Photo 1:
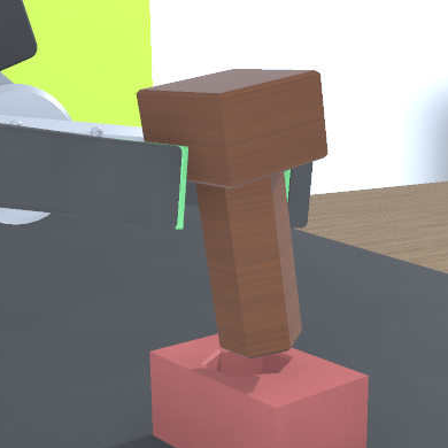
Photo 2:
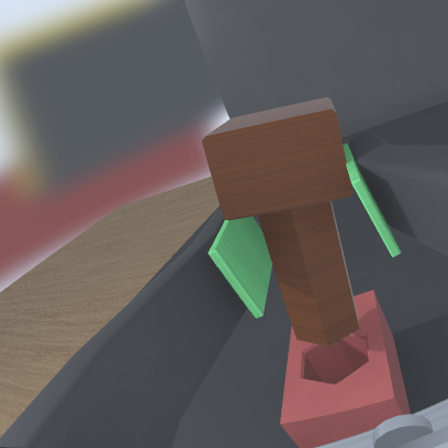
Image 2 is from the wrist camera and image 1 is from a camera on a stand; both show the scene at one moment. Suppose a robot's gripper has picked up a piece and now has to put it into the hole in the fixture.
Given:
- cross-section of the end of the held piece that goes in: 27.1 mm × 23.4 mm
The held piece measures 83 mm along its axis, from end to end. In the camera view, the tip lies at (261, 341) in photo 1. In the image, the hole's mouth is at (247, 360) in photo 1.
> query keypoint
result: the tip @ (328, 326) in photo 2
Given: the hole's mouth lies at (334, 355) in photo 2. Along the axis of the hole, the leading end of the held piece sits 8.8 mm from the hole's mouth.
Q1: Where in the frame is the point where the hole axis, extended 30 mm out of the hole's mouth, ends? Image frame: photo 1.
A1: (247, 272)
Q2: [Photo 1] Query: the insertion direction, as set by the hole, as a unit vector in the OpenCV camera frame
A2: [0.00, 0.97, 0.24]
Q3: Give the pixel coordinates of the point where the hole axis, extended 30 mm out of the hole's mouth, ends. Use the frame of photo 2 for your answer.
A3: (303, 297)
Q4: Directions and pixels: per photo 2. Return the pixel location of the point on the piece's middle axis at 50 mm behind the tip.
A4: (297, 210)
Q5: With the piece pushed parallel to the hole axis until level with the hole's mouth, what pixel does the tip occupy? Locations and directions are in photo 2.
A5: (336, 341)
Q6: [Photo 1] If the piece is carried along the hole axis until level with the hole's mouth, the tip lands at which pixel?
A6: (261, 367)
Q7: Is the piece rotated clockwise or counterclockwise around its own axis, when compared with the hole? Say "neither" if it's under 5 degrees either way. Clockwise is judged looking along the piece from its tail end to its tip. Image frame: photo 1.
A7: neither
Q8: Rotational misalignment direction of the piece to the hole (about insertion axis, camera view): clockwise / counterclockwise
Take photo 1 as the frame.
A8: counterclockwise
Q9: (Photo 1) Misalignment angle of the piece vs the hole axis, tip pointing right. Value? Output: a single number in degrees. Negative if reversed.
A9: 7
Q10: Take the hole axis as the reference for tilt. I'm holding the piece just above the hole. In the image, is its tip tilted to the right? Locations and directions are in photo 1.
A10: Yes
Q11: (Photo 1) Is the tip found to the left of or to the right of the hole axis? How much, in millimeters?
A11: Right, 4.6 mm
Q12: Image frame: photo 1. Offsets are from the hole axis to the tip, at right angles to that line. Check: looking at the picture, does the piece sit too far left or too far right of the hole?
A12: Too far right
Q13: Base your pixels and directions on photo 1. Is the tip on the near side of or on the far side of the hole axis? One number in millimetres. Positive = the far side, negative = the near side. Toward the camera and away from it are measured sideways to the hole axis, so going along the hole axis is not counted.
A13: -6.9
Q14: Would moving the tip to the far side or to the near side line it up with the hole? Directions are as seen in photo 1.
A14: Far side
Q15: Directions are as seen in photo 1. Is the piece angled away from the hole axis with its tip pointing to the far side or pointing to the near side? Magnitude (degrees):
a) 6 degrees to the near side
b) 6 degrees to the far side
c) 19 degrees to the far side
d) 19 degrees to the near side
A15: b
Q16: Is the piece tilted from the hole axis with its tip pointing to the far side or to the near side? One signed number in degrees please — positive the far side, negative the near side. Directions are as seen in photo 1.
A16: 6
